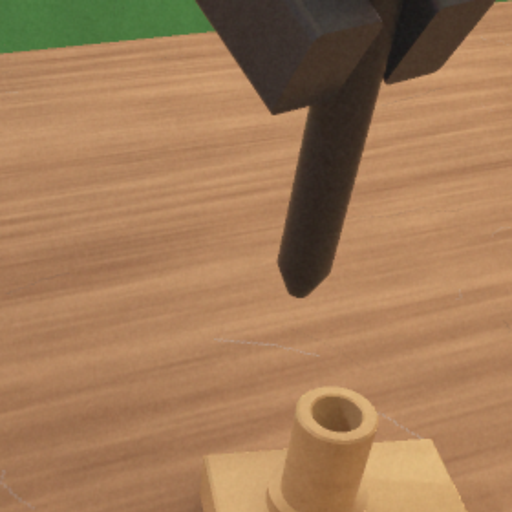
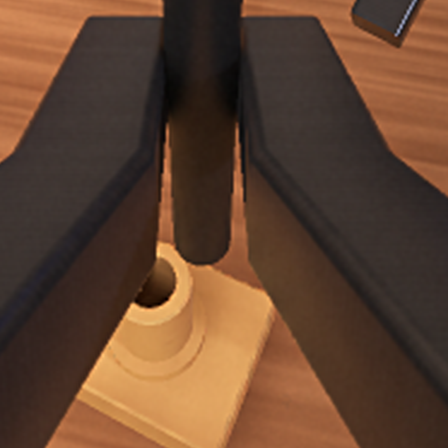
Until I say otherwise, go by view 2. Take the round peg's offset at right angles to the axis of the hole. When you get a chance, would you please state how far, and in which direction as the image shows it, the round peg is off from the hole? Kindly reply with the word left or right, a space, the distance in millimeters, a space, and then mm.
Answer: right 7 mm
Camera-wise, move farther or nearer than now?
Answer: Farther
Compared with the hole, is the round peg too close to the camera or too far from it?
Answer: Too close
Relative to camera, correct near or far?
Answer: Far
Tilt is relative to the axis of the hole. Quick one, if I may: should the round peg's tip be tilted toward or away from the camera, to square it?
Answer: Away
